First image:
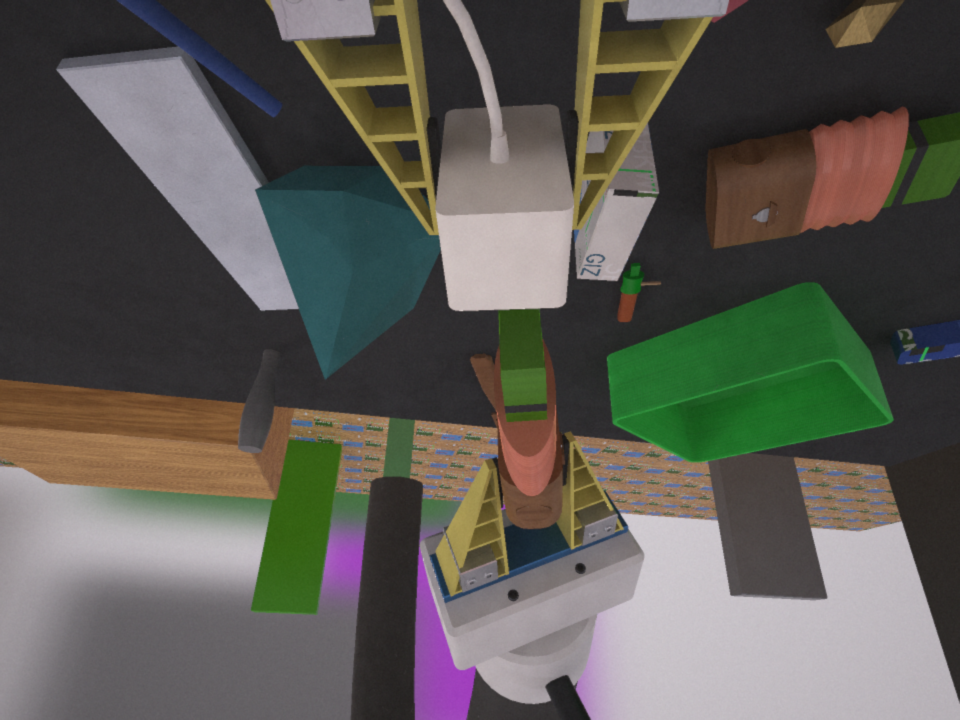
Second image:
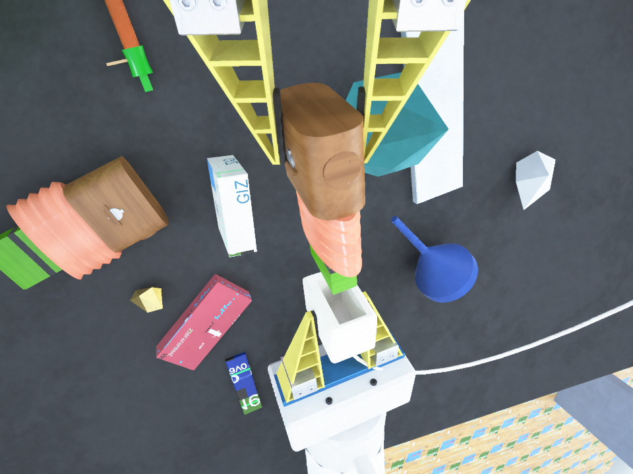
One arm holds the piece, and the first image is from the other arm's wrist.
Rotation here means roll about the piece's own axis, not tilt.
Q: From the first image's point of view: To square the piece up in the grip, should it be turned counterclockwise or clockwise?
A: counterclockwise
